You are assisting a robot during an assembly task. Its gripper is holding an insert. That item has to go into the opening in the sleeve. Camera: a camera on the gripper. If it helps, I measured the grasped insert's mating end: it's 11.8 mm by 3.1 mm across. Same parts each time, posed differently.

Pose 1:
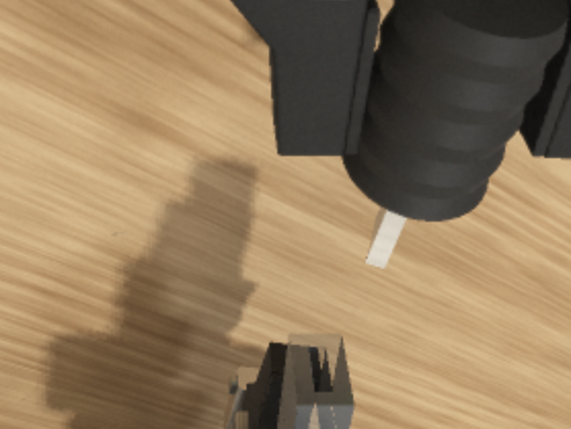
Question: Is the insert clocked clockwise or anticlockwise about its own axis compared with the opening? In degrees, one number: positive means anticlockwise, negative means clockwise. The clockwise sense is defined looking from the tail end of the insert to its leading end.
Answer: -16
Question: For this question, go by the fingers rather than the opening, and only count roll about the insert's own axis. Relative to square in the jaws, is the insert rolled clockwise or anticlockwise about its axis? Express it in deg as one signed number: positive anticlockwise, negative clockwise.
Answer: -16
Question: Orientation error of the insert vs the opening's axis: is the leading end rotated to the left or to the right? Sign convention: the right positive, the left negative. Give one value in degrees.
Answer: -9
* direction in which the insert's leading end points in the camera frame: [-0.16, 0.64, 0.76]

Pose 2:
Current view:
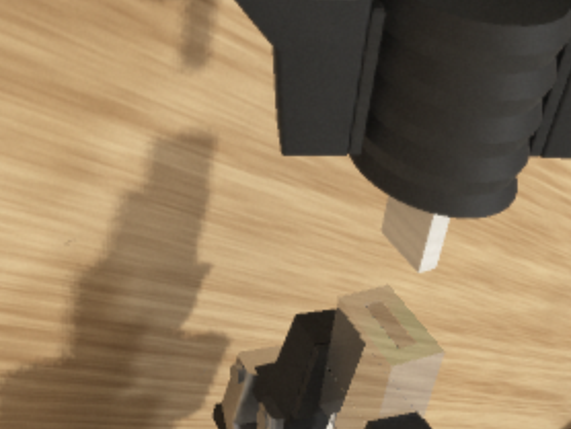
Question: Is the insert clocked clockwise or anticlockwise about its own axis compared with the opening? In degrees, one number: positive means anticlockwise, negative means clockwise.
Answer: 0
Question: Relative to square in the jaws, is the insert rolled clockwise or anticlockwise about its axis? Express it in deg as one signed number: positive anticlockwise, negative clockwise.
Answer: 21
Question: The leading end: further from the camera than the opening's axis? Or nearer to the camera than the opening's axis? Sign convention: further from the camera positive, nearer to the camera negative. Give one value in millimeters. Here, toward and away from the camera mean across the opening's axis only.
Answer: 0.1
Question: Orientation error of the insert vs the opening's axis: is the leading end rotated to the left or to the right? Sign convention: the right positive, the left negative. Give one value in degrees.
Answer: 0
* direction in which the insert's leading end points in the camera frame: [-0.01, 0.68, 0.73]

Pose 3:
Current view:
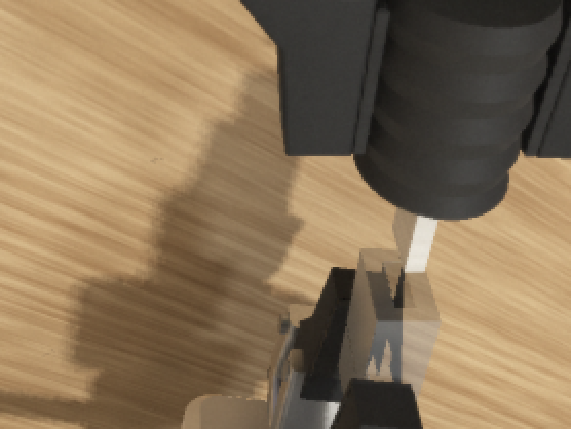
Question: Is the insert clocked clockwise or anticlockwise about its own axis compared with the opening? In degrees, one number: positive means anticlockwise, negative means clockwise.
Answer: 0
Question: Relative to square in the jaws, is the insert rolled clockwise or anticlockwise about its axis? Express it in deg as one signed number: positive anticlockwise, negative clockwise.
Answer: 0
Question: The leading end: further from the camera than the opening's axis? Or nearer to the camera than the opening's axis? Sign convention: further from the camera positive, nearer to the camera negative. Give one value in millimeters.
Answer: 0.0
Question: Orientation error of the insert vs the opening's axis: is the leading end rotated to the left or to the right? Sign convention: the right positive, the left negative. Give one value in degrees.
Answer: 0
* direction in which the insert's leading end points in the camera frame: [-0.01, 0.68, 0.73]
